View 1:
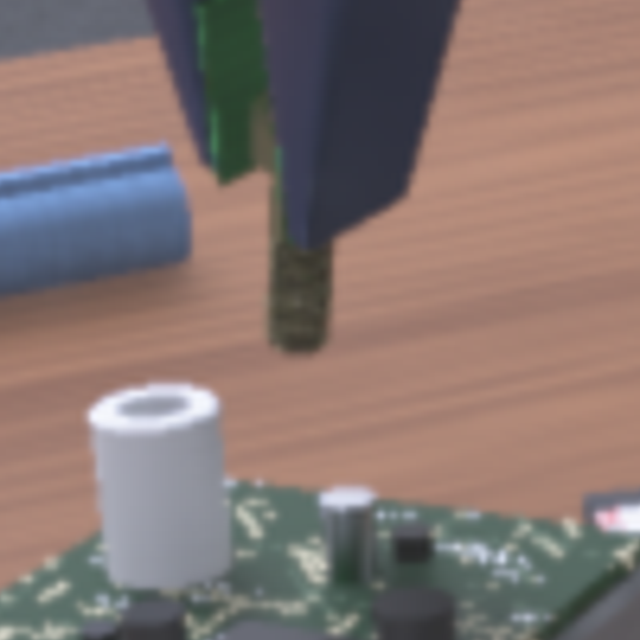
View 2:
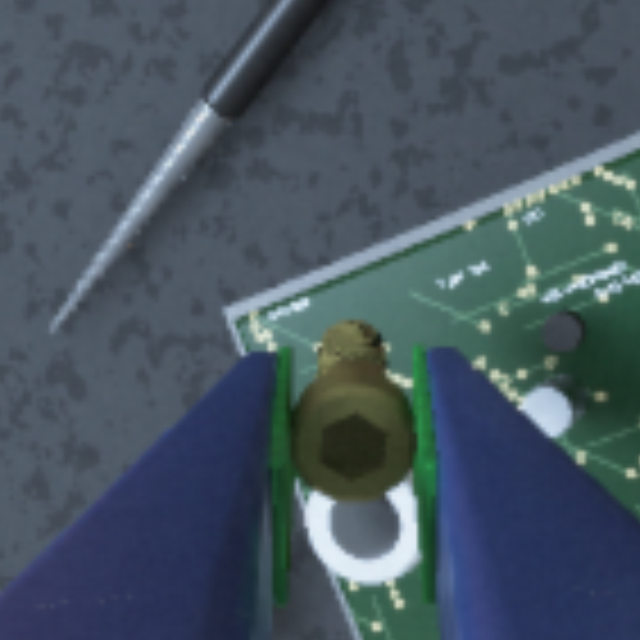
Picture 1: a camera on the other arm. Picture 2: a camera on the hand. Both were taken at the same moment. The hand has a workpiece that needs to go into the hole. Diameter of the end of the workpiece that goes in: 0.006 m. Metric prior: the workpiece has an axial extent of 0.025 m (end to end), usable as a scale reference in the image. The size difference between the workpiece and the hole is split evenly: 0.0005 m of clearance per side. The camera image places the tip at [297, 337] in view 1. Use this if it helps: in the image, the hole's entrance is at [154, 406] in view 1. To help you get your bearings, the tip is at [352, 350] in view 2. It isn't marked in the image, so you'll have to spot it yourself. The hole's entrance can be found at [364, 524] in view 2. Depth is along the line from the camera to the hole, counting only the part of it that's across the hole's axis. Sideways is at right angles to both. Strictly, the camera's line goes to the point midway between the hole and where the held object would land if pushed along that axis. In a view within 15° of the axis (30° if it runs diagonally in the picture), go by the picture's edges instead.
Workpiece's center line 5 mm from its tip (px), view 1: [299, 293]
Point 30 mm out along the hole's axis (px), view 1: [121, 71]
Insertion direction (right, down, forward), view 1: [0.09, 0.92, 0.39]
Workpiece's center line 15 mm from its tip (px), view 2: [352, 404]
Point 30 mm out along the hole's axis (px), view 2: [222, 619]
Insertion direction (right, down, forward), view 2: [0.38, 0.01, 0.93]
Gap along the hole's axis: 2 mm
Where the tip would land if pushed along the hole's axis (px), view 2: [361, 347]
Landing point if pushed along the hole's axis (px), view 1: [299, 361]
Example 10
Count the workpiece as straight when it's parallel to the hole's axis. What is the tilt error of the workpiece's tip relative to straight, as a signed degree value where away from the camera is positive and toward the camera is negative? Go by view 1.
+22°
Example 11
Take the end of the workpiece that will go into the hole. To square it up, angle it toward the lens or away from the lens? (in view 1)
Toward the lens
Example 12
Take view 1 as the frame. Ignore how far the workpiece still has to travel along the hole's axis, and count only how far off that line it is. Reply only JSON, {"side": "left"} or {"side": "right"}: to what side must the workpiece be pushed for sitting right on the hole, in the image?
{"side": "left"}
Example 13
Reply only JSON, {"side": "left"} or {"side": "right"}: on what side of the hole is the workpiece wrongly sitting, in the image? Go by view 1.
{"side": "right"}
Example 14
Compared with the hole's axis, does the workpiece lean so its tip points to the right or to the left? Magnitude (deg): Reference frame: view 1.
5 degrees left
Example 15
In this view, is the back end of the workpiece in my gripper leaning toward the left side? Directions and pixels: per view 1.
No
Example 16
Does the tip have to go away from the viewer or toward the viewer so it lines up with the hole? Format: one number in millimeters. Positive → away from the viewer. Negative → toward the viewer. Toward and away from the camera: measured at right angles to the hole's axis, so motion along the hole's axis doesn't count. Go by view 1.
-9
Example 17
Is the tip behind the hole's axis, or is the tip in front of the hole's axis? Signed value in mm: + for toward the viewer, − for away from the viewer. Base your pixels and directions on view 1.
-9
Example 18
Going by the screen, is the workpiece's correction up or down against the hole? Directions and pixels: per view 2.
The correction is down on the screen.
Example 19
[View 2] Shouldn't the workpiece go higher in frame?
No
